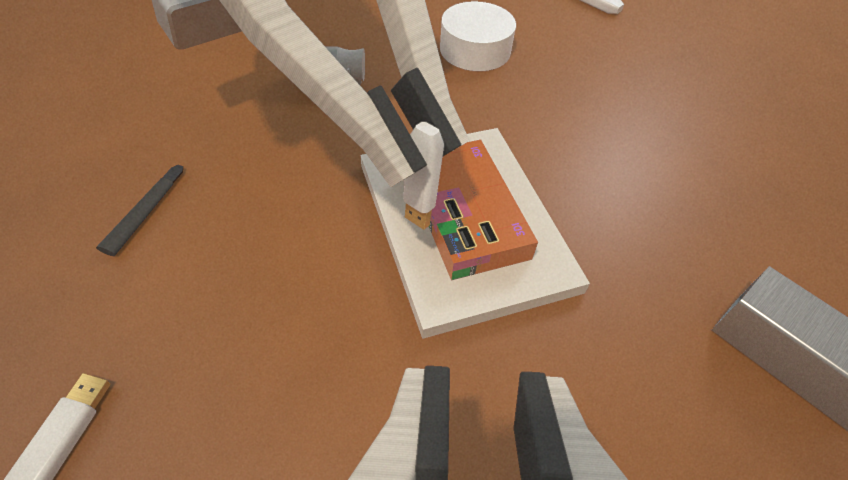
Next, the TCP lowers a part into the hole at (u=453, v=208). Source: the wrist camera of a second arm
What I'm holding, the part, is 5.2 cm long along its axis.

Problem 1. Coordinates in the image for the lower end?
(417, 221)

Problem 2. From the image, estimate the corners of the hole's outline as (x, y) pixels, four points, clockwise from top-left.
(444, 201), (453, 199), (462, 216), (452, 219)

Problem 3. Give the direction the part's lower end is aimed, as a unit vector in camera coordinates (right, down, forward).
[-0.09, 0.68, 0.73]

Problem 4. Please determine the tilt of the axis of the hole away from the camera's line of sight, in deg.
41°

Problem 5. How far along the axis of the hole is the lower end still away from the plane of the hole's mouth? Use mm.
14 mm

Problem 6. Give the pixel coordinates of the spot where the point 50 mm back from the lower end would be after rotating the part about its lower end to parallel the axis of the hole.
(420, 142)

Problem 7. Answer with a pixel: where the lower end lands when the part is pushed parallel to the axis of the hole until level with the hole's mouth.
(416, 239)

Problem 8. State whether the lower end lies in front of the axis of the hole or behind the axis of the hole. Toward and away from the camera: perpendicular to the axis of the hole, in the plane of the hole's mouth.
in front

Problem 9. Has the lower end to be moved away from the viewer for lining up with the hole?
yes

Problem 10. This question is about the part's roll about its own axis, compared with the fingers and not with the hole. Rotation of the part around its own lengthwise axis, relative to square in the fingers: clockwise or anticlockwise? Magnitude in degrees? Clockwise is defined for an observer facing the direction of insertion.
anticlockwise, 11°

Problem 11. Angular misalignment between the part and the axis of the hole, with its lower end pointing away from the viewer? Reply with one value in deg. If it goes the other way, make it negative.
-6

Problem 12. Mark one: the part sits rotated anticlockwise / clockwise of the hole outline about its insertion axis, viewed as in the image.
anticlockwise
